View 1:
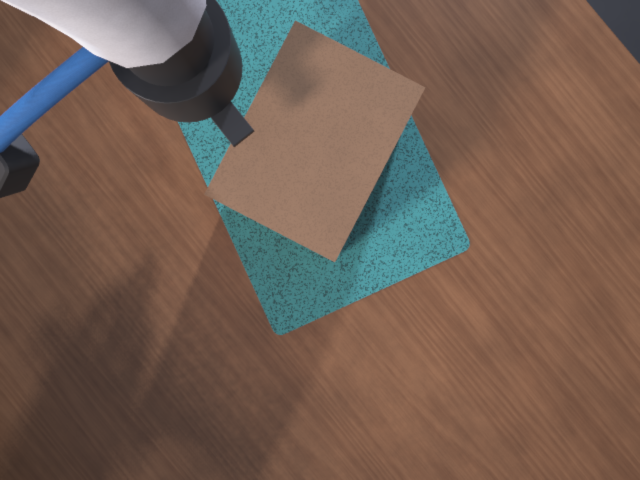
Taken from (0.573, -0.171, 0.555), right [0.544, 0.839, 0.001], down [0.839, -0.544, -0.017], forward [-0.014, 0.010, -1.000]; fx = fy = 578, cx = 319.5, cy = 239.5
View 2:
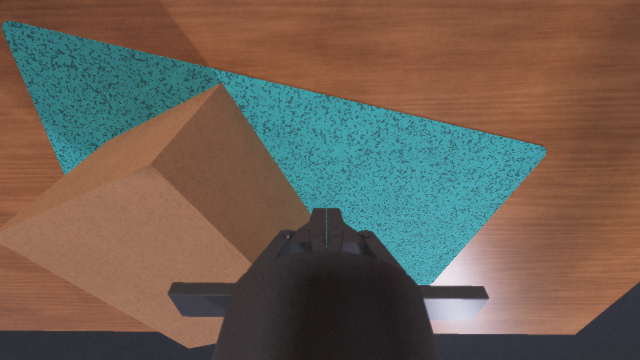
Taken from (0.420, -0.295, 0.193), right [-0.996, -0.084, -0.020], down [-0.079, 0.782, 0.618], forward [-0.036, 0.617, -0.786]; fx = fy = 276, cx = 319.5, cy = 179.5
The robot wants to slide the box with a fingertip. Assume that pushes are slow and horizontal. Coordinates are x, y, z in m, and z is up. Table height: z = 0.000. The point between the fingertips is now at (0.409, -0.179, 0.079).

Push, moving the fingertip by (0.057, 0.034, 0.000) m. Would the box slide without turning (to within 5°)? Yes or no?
Yes
